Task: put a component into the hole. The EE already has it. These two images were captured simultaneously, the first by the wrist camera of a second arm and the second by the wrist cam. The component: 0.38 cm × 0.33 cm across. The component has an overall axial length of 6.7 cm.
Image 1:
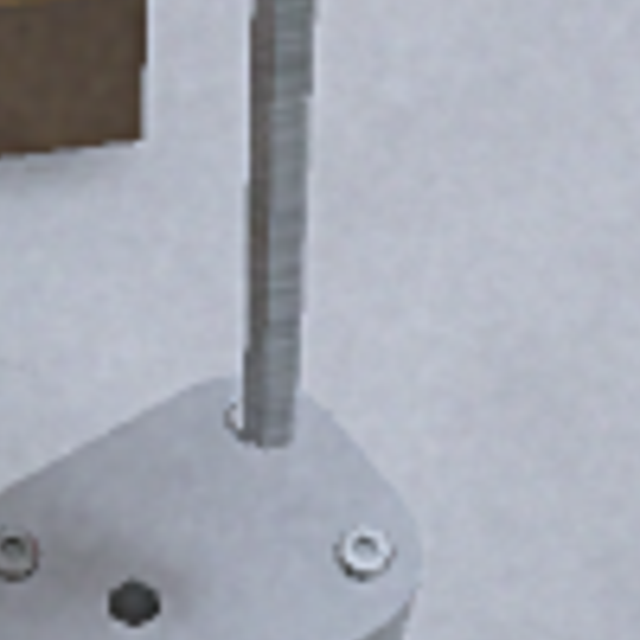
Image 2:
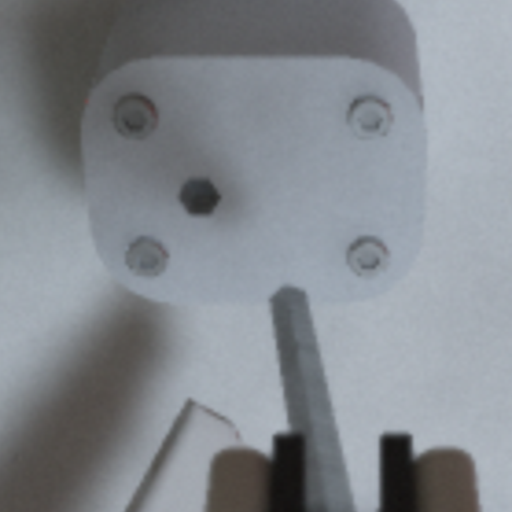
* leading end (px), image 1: (270, 433)
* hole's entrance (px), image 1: (134, 603)
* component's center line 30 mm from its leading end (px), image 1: (281, 62)
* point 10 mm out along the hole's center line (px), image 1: (137, 534)
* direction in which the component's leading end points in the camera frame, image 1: [0.05, 0.63, 0.77]
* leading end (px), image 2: (289, 304)
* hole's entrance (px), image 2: (199, 197)
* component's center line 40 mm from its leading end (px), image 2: (321, 471)
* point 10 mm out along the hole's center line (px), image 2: (191, 243)
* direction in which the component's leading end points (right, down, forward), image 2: [-0.08, -0.46, 0.88]
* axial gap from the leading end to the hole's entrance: 17.8 mm
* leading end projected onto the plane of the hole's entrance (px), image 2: (294, 217)
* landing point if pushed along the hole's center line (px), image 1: (252, 565)
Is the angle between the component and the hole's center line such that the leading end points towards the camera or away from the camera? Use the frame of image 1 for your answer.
towards
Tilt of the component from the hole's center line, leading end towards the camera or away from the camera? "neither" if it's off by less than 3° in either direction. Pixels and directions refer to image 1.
towards
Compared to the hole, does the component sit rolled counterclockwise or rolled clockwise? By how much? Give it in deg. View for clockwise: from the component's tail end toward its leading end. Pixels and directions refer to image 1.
clockwise, 19°
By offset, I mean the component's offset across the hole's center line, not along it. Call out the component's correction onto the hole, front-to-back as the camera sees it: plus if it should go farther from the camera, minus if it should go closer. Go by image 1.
-4.2 mm
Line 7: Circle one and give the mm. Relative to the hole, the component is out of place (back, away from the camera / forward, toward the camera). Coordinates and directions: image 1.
Back, away from the camera, 4.2 mm
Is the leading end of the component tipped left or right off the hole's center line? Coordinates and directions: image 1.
right
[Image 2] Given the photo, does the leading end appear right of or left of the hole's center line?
right
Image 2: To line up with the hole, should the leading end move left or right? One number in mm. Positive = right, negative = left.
-9.5
